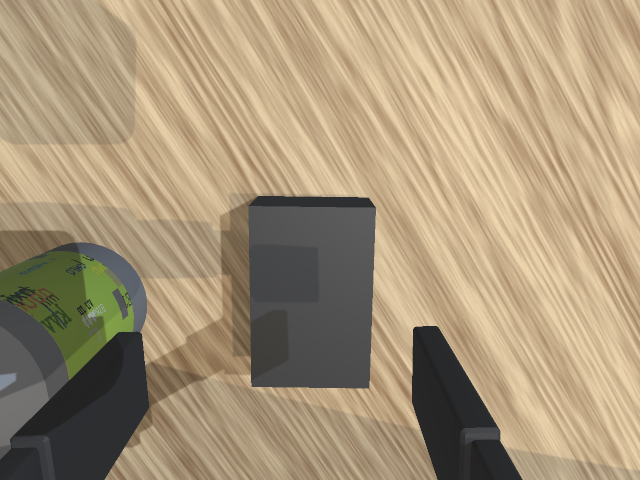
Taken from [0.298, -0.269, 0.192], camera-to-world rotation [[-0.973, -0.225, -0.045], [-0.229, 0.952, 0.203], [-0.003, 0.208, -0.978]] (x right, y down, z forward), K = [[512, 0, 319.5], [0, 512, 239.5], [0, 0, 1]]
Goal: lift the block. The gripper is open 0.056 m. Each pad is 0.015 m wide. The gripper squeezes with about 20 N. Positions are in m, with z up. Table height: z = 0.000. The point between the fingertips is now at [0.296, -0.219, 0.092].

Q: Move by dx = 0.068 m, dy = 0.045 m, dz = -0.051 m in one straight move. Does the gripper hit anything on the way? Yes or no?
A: Yes
